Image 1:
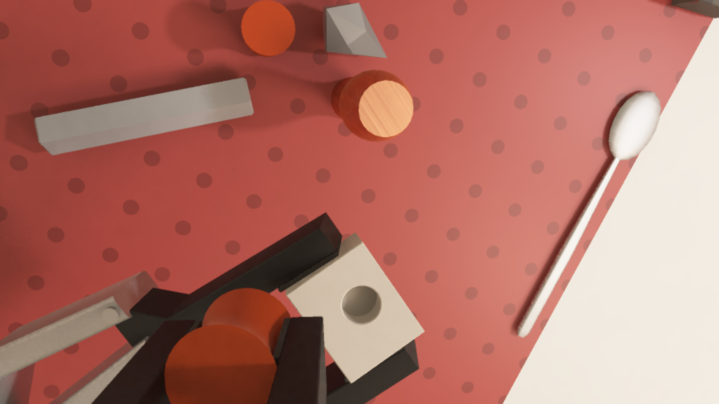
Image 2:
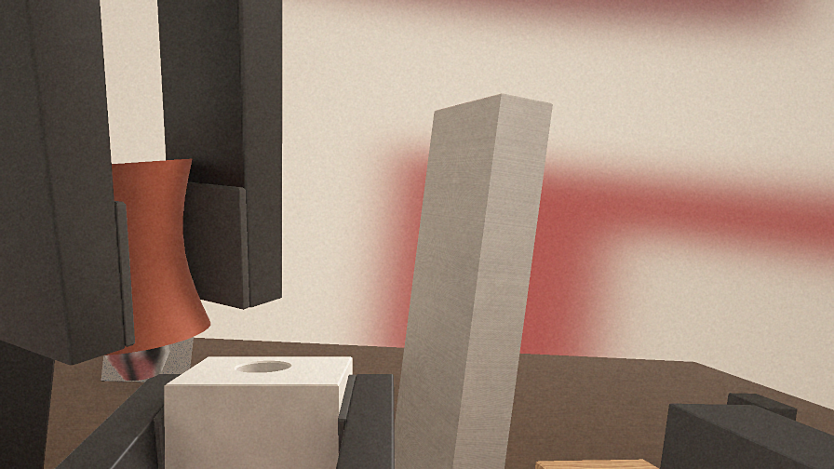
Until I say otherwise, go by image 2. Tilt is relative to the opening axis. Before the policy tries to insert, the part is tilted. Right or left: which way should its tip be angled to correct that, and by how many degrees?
Left, 6 degrees
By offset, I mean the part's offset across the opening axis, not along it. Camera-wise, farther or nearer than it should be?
Nearer
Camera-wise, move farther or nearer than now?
Farther
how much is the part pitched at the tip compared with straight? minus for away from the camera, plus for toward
-5°
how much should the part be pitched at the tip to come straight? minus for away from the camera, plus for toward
+5°
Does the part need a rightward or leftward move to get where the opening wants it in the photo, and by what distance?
Rightward, 21 mm
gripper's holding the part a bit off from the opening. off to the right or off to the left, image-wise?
to the left
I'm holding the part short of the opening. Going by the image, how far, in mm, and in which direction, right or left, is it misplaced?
21 mm, left
